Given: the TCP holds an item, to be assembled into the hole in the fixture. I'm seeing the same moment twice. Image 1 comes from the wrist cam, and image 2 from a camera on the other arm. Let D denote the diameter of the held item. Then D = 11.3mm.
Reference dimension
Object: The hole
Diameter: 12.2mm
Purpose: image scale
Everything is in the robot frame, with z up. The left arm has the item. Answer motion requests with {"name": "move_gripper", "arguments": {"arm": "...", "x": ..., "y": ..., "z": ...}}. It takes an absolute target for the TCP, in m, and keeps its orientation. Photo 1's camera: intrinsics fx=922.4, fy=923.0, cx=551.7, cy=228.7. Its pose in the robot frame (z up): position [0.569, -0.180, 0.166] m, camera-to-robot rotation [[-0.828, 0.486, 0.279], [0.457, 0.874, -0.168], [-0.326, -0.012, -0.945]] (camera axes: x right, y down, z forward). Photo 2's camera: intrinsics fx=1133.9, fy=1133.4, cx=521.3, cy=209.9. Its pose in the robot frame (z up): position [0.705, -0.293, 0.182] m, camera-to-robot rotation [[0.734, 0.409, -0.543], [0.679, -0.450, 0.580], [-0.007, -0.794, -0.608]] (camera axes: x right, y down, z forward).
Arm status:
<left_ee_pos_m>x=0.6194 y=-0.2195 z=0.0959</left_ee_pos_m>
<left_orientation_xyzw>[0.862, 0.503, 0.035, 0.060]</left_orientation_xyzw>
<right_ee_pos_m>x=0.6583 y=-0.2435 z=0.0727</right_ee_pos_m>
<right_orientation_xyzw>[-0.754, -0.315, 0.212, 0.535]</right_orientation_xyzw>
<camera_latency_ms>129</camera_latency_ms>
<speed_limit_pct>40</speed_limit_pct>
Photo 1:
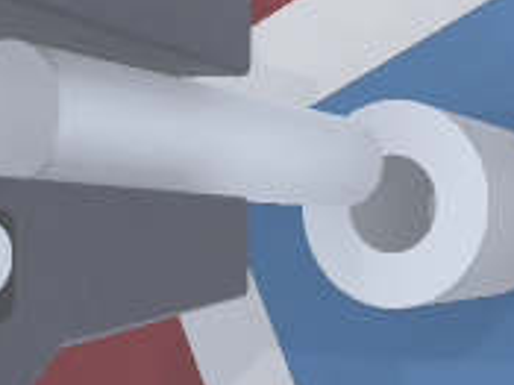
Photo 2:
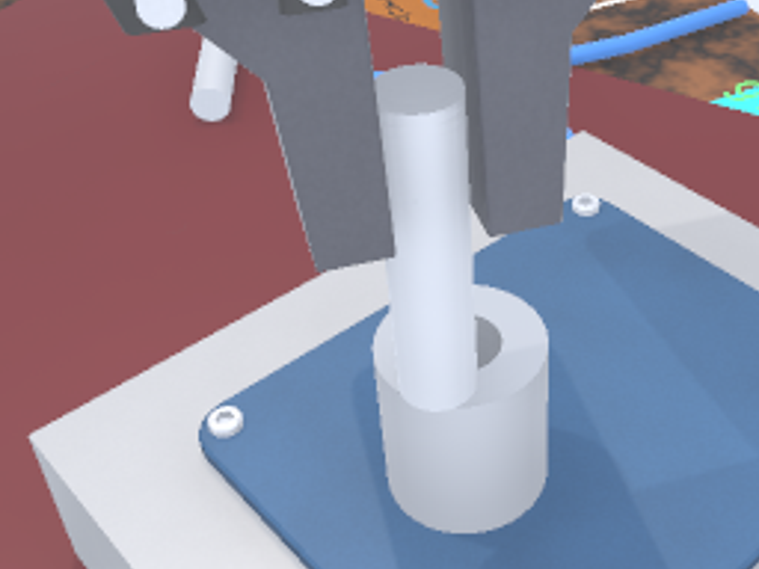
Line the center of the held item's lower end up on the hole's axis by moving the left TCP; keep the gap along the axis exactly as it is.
{"name": "move_gripper", "arguments": {"arm": "left", "x": 0.6160, "y": -0.2116, "z": 0.0959}}
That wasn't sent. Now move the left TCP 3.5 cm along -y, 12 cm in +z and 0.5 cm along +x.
{"name": "move_gripper", "arguments": {"arm": "left", "x": 0.6244, "y": -0.2545, "z": 0.2159}}
